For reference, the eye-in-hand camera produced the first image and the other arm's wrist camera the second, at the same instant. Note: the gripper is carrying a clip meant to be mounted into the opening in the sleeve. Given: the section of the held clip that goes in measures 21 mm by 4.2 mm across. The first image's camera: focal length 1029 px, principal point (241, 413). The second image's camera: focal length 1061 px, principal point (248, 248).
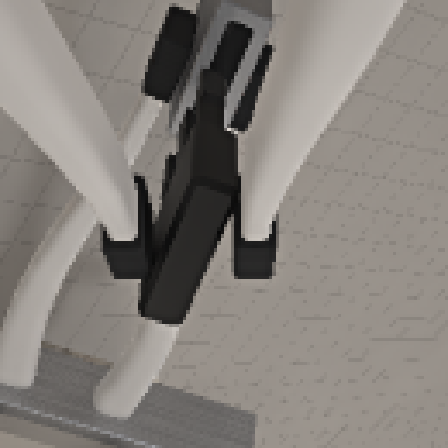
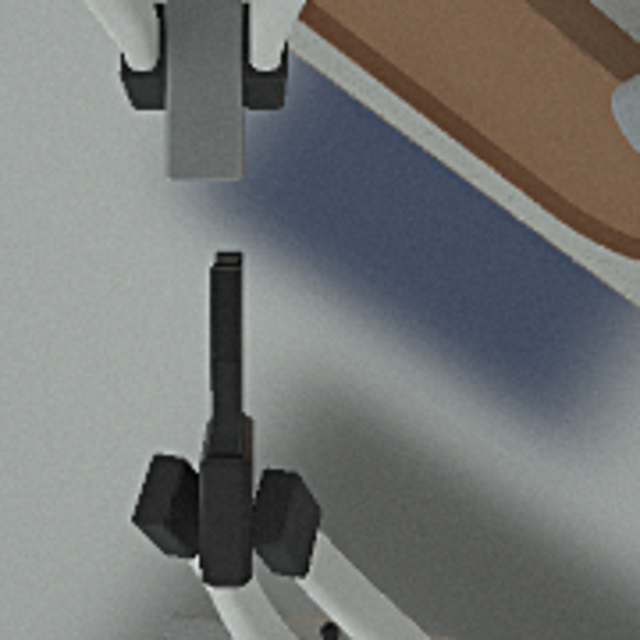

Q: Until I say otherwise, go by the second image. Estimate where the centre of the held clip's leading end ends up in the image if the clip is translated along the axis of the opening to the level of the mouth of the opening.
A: (227, 177)
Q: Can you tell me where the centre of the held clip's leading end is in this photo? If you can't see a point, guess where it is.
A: (227, 259)
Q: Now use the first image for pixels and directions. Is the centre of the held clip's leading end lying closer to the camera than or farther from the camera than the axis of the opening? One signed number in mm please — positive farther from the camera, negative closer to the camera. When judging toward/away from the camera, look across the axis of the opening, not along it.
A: 2.7
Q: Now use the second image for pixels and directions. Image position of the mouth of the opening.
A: (208, 176)
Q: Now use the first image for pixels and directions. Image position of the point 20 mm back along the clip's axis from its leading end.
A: (190, 176)
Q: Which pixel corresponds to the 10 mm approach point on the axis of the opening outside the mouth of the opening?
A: (218, 103)
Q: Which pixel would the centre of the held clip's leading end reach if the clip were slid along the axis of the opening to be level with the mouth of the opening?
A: (195, 92)
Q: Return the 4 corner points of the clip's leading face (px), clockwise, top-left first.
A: (201, 67), (225, 76), (186, 171), (164, 163)
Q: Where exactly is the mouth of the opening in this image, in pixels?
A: (218, 79)
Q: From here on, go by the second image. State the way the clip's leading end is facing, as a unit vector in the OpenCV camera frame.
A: [0.00, -0.99, -0.12]
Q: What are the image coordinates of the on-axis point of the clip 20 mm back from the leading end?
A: (228, 395)
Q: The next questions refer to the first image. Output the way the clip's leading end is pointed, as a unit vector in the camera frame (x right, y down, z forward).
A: [-0.01, -0.65, 0.76]
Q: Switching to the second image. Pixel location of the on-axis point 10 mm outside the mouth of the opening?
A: (208, 244)
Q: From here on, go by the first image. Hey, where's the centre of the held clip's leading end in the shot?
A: (194, 121)
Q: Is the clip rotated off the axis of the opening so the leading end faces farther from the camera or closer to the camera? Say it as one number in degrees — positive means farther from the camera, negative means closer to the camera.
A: 0
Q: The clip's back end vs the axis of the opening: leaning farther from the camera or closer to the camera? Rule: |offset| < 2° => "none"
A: none
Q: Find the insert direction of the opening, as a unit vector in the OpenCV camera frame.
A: [-0.01, -0.65, 0.76]
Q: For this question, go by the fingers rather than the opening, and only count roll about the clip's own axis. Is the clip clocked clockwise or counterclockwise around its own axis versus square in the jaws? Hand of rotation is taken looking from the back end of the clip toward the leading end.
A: clockwise
